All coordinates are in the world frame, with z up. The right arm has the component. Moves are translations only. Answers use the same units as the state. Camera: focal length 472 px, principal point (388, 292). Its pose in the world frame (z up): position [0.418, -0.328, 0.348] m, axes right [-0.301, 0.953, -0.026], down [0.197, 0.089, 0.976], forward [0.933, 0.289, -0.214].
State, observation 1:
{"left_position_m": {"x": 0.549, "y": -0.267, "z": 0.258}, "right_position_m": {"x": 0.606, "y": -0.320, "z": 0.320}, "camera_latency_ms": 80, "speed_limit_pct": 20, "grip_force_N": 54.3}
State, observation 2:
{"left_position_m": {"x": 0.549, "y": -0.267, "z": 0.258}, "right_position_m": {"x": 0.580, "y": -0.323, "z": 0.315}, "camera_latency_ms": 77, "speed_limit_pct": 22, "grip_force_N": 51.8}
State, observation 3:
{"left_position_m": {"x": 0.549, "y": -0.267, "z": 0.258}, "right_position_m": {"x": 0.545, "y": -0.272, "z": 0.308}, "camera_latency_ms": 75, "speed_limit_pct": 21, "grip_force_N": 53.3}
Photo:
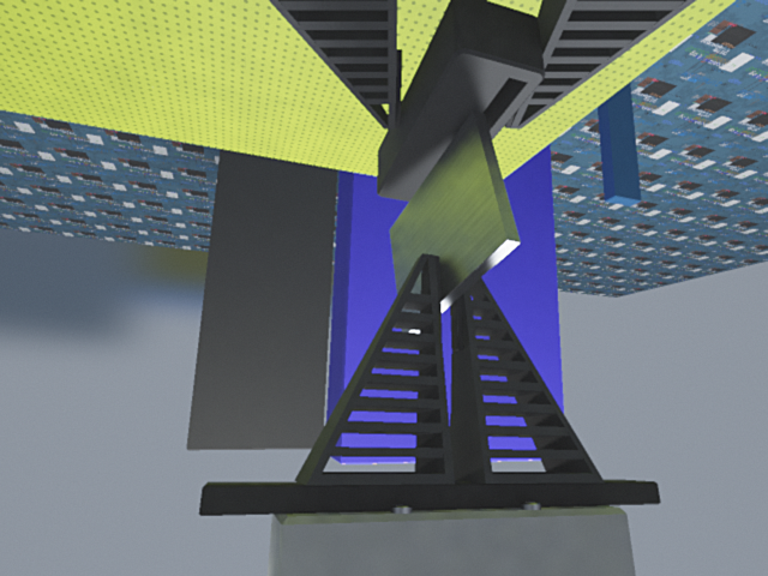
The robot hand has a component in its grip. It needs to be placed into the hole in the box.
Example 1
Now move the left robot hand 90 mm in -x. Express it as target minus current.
{"x": -0.090, "y": 0.000, "z": 0.000}
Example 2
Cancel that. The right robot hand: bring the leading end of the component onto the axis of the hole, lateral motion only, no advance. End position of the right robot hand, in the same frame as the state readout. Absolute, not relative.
{"x": 0.533, "y": -0.265, "z": 0.307}
